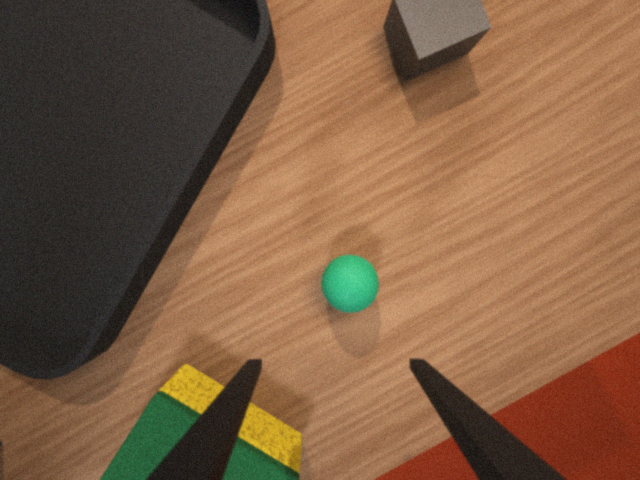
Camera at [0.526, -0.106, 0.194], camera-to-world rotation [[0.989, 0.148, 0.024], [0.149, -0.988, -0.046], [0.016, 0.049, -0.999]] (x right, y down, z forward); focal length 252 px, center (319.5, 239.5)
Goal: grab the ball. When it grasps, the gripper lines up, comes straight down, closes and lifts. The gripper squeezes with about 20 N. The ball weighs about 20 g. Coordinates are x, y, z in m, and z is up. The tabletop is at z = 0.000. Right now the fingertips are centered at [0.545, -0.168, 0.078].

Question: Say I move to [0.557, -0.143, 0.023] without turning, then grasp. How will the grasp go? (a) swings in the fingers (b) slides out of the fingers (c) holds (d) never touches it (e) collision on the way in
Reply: c

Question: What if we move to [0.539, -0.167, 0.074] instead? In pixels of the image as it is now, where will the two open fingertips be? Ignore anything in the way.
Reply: [251, 355] and [394, 354]

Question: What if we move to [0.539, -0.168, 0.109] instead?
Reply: [226, 409] and [427, 408]

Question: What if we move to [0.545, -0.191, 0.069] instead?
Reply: [259, 398] and [395, 397]

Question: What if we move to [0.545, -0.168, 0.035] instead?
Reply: [276, 327] and [384, 327]

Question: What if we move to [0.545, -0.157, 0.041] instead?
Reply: [277, 313] and [390, 313]

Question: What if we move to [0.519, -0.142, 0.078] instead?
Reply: [215, 302] and [365, 302]

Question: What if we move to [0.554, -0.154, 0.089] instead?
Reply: [282, 349] and [445, 349]

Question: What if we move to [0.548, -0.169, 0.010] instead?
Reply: [285, 316] and [380, 316]
